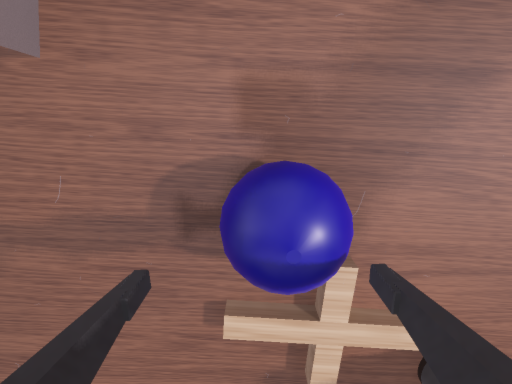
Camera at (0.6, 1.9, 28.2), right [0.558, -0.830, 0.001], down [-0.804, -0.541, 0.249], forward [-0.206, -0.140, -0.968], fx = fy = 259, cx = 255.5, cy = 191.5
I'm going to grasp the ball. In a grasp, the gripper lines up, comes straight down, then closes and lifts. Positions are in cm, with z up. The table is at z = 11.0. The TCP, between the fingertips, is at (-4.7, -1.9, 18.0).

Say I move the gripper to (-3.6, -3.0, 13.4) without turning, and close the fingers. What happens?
It's held firmly, and lifts cleanly.
